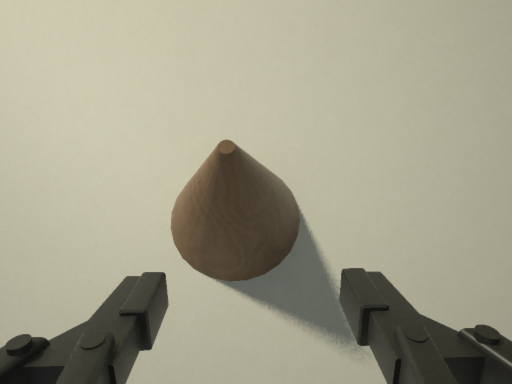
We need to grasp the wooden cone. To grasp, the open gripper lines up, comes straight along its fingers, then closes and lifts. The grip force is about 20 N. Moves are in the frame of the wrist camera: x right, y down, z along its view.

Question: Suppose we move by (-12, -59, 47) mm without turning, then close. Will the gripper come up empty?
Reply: Yes.

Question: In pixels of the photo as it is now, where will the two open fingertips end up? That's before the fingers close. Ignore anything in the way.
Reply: (168, 123) and (285, 122)
